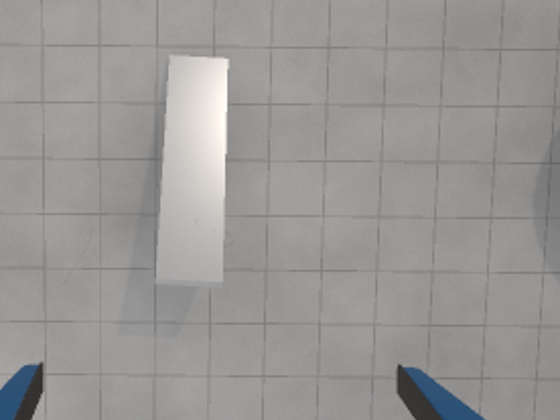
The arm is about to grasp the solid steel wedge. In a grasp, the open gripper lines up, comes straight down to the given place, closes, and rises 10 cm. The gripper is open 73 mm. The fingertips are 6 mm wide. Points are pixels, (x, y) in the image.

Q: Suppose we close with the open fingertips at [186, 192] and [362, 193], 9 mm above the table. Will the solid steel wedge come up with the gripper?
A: No
